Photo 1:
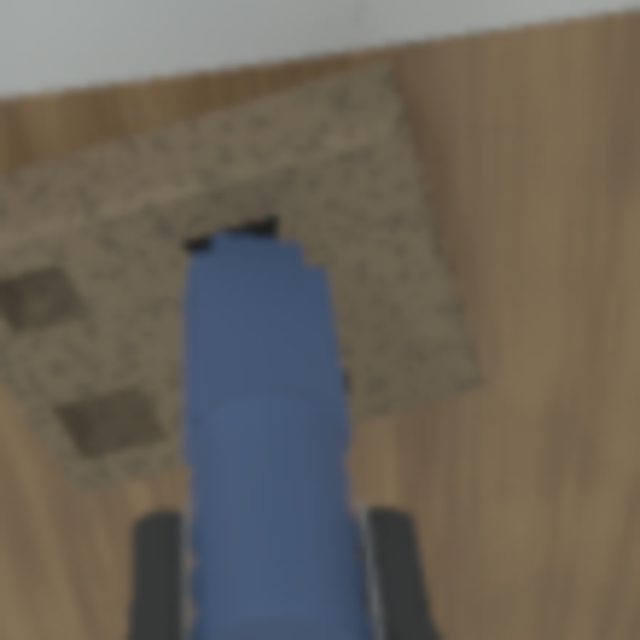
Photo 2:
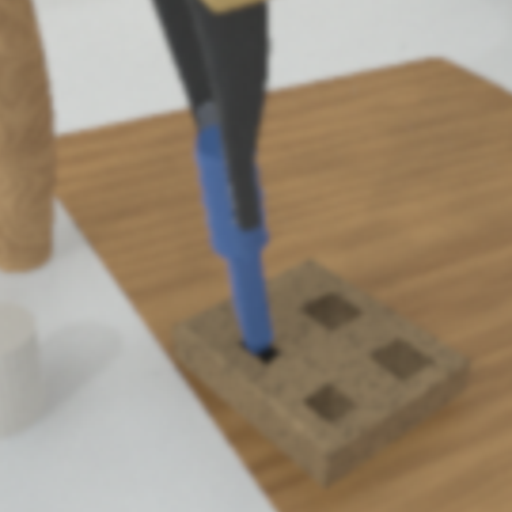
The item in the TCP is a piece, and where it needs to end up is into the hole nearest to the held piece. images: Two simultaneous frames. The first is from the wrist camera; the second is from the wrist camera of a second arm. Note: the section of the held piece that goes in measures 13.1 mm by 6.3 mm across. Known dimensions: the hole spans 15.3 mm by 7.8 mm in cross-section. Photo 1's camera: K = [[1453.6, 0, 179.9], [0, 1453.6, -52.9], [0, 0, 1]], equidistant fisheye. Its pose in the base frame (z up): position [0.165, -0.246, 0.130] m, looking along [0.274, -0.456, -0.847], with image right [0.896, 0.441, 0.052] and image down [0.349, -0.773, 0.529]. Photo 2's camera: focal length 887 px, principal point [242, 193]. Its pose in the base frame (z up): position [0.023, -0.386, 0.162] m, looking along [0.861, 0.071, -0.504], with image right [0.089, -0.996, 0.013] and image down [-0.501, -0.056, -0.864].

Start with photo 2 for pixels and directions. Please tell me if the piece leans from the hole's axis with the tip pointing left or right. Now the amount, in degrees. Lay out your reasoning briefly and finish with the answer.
Tip at [256, 339]
30 mm back along its center line: [245, 270]
If it were straight, that would be at [258, 263]
The difference has a component of 12.9 px left
At about 3.26 px/mm, that's 12.9 / 3.26 = 4.0 mm
Its rear end leans asin(4.0 / 30) = 8° that way, so its tip points right
=> 8° right
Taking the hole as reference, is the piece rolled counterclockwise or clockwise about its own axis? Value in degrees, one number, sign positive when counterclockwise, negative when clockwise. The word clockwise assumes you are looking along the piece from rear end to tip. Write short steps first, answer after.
Across its tip, its midline runs from [247, 341] to [265, 337]
Matched to the hole, that would run from [249, 344] to [263, 334]
So it's rolled about 28° clockwise
=> -28
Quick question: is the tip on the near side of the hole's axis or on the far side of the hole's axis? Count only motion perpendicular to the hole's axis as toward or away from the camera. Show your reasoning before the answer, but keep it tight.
Photo 2: tip at [256, 339], hole at [261, 349]
Photo 1: tip at [253, 254], hole at [236, 247]
Let g be the gap along the axis, d the offset away from photo 2's camera, and s the offset to the right in photo 2
s ≈ -1.6 mm
In photo 2 it looks 3.0 mm out along the axis: 0.76 g + 0.64 d = 3.0
In photo 1 it looks 2.3 mm across the axis (right is positive): 0.87 d - 0.49 s = 2.3
Solving: g = 2.5 mm, d = 1.7 mm
=> far side
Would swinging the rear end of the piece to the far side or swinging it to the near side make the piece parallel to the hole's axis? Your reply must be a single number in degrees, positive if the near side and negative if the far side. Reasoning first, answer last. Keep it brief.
Tip at [256, 339]
30 mm back along its center line: [245, 270]
If it were straight, that would be at [258, 263]
The difference has a component of 6.3 px to the near side
At about 1.88 px/mm, that's 6.3 / 1.88 = 3.4 mm
Its rear end leans asin(3.4 / 30) = 7° that way, so its tip points to the far side
=> -7
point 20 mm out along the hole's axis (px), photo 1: [248, 345]
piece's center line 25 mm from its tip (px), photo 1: [260, 359]
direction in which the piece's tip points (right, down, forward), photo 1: [0.00, -0.38, 0.92]
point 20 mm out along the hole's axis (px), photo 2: [262, 299]
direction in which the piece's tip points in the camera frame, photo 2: [0.12, 0.80, 0.59]
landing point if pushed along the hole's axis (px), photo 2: [256, 345]
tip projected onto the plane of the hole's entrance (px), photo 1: [251, 242]
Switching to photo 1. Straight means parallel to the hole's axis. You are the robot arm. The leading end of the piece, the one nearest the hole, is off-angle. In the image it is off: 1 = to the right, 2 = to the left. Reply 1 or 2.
1
